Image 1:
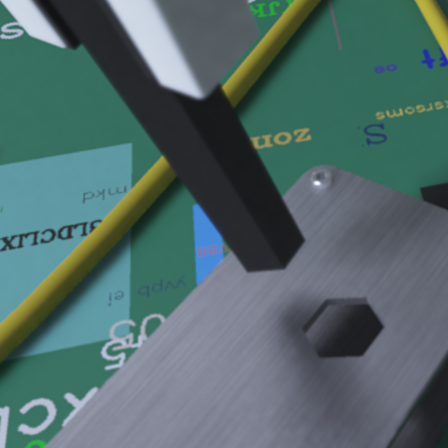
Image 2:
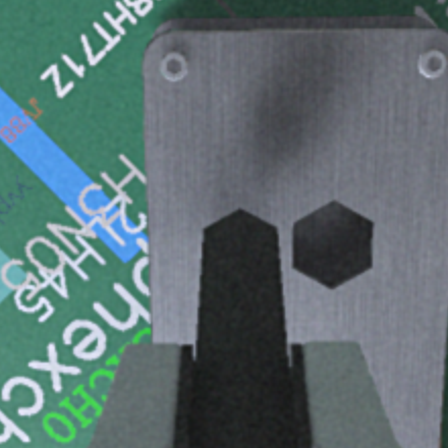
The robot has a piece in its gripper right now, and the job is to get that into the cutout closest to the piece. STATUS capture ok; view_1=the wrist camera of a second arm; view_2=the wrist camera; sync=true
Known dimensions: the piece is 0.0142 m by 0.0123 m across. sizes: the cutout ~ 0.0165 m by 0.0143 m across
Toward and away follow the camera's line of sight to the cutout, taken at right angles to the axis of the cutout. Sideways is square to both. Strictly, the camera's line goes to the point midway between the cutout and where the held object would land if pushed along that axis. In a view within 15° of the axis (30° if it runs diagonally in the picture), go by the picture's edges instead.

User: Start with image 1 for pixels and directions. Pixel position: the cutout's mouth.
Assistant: (343,326)
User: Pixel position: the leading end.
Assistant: (268,243)
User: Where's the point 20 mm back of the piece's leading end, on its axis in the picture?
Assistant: (224,172)
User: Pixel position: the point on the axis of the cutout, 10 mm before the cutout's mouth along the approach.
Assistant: (333,295)
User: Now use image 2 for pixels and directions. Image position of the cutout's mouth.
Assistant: (332,245)
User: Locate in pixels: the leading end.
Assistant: (240,248)
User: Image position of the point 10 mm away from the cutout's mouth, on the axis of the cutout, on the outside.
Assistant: (337,261)
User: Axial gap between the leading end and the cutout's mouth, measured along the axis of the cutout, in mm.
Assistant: 12.4 mm
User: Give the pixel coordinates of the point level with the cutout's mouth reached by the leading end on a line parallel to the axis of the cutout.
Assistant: (239,228)
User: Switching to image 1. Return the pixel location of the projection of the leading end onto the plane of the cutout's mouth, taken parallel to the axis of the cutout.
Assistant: (286,285)
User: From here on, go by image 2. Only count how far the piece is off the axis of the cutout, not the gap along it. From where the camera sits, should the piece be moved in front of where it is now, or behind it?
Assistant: behind
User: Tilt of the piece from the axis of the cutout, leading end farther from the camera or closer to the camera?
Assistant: Closer
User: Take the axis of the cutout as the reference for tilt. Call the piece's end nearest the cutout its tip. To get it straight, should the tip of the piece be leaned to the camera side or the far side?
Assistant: Lean it 7.6° to the far side.
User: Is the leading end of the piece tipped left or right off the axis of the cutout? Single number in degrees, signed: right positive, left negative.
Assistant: +1.7
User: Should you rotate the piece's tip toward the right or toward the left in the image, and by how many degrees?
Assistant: Toward the left, 1.7°
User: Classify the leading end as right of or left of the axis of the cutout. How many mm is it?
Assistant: 15.5 mm left
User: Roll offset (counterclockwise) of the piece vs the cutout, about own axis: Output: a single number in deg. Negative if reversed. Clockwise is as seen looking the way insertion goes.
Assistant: +0.4
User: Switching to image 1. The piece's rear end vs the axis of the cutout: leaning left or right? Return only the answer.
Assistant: Left
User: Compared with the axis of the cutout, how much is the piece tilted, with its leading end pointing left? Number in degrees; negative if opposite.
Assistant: -6.3
